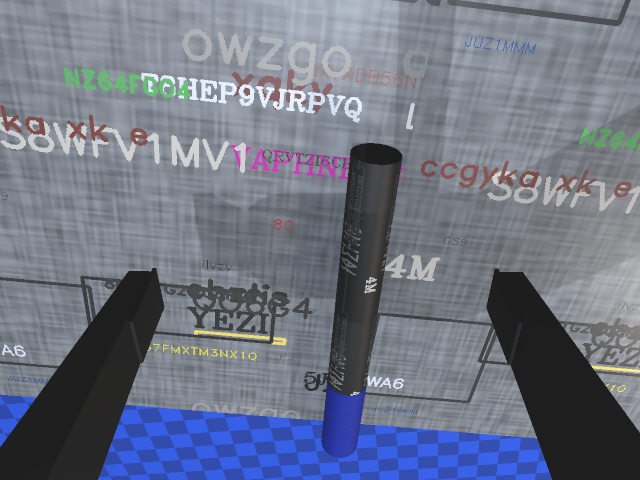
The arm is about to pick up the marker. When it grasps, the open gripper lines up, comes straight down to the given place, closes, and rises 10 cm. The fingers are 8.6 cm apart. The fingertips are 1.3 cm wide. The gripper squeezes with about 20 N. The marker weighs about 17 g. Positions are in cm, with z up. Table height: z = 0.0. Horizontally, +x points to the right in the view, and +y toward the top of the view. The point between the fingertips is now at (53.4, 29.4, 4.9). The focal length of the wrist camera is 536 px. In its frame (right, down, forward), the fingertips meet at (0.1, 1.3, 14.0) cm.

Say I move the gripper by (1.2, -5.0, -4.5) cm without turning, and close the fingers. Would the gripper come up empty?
No.
